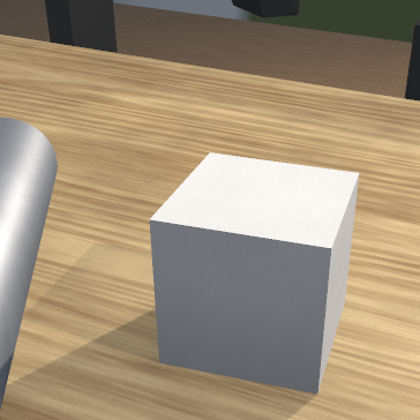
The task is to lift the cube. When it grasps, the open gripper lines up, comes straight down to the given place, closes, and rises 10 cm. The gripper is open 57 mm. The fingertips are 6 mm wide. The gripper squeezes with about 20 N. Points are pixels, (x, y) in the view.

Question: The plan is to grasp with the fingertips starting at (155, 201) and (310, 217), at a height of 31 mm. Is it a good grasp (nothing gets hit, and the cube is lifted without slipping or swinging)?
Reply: No.
